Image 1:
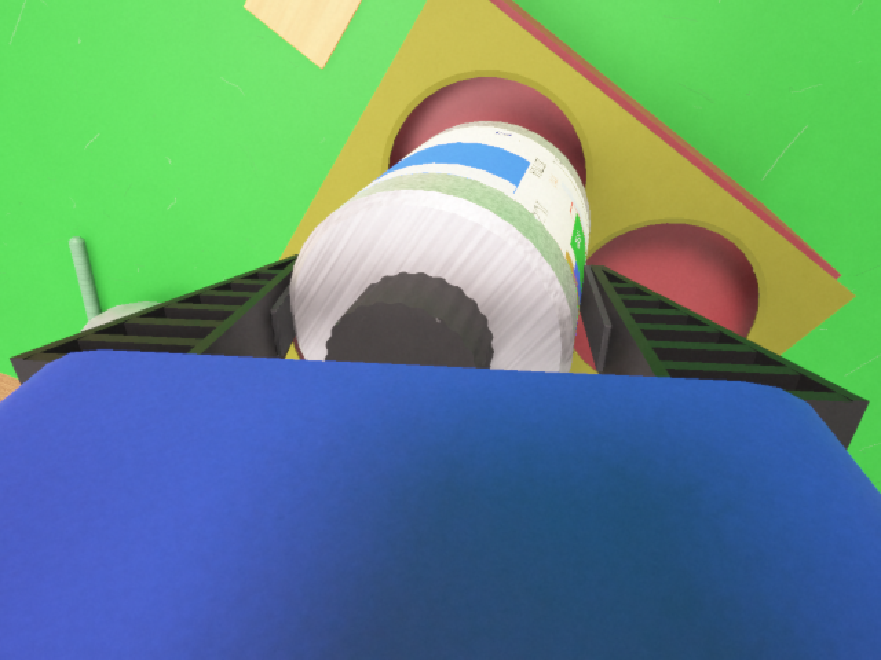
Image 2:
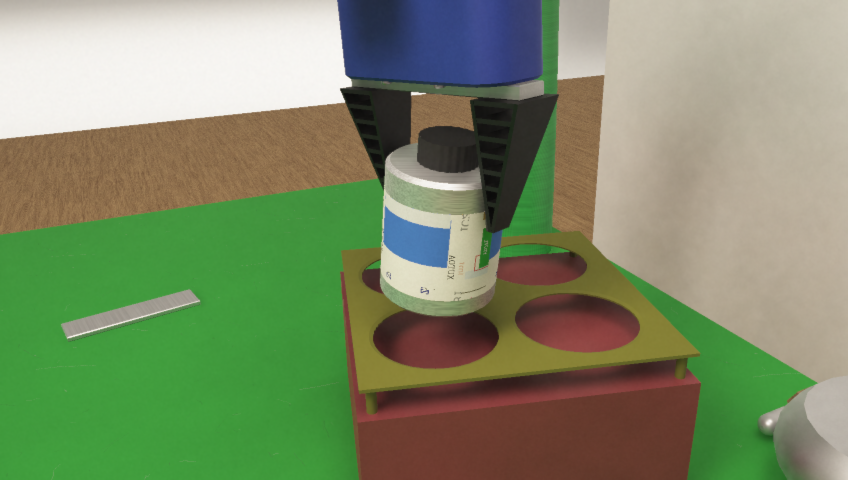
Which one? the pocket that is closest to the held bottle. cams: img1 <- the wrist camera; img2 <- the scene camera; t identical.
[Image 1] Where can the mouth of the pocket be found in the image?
(484, 185)
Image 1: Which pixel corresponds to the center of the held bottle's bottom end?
(488, 222)
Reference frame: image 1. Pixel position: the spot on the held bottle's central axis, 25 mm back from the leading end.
(469, 256)
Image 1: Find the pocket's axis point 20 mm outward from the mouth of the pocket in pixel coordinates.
(479, 204)
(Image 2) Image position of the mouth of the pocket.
(435, 332)
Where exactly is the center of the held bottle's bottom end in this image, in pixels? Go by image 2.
(437, 287)
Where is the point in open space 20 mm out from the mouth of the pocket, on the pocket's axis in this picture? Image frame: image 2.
(435, 296)
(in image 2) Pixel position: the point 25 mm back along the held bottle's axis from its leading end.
(440, 243)
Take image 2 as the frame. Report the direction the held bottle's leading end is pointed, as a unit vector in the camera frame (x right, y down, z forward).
[-0.07, 0.89, 0.46]
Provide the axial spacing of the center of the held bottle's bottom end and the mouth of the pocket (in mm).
22.3
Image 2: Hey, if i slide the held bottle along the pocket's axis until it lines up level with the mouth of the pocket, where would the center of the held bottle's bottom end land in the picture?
(437, 327)
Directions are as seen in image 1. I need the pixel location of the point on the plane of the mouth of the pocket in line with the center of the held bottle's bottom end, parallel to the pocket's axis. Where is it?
(493, 199)
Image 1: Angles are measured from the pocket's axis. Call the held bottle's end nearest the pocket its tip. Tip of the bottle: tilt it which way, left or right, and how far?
7° to the left
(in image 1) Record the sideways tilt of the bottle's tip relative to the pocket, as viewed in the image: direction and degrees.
Right, 7°
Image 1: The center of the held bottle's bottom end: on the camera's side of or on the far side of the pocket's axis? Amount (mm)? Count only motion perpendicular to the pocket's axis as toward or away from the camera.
3.8 mm to the far side
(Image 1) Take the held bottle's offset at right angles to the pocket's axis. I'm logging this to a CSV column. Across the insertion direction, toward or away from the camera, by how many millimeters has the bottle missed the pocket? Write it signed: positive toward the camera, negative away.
-3.8
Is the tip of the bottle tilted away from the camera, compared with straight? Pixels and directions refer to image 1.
No
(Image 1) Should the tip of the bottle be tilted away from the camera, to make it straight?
Yes
